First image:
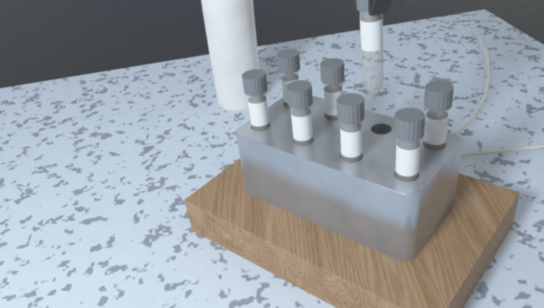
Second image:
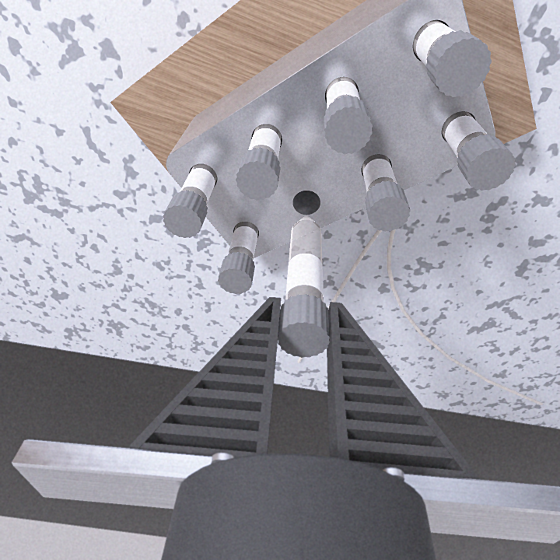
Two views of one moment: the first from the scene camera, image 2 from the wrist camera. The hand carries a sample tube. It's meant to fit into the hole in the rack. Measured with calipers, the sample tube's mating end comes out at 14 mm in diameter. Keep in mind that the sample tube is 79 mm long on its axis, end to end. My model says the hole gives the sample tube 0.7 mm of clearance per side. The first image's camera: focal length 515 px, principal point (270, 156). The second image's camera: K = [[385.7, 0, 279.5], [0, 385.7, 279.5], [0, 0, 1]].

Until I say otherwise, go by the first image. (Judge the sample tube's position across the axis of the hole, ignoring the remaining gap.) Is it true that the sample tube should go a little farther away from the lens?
Yes
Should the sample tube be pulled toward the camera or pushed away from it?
pushed
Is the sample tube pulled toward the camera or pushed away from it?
pulled
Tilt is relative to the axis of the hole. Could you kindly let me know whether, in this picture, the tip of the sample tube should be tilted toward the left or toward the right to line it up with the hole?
The tip should be tilted toward the left.
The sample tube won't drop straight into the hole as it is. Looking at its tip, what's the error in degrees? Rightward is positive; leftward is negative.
+1.8°
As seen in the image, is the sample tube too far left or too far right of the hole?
Too far left
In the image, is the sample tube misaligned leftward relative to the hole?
Yes
